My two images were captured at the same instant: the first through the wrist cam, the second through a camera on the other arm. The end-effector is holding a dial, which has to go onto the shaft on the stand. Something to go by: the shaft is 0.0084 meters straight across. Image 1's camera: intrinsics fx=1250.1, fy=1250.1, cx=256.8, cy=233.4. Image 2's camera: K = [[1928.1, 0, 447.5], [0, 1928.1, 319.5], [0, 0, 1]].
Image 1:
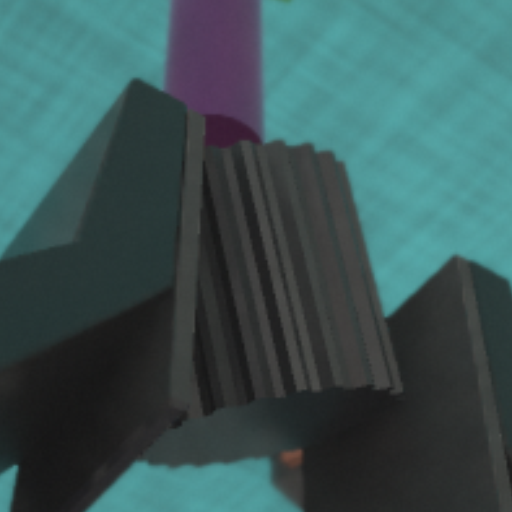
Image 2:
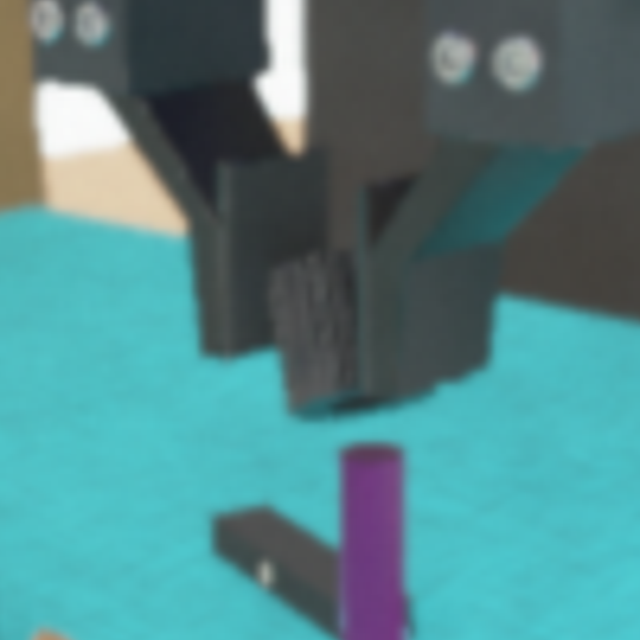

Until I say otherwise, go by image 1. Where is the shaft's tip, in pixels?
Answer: (211, 159)

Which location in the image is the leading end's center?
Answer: (220, 200)

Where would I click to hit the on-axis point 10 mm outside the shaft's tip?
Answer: (208, 246)

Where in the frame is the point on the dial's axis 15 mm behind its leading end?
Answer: (264, 402)

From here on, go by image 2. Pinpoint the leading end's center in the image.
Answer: (362, 403)

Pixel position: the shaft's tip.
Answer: (371, 451)

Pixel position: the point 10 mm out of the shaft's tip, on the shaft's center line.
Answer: (370, 373)

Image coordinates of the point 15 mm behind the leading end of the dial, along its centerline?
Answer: (343, 284)

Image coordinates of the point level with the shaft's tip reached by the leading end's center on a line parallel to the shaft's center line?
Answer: (363, 455)

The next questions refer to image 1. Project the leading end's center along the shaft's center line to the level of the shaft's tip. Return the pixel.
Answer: (221, 144)

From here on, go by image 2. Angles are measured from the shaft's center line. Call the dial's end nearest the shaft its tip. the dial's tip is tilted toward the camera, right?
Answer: yes

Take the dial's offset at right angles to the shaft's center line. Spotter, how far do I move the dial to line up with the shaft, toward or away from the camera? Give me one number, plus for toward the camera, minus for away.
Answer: -1.3 mm

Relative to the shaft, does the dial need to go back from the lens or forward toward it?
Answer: Back from the lens, 1.3 mm.

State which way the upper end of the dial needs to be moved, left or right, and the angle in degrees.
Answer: Right, 8 degrees

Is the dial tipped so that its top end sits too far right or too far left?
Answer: left
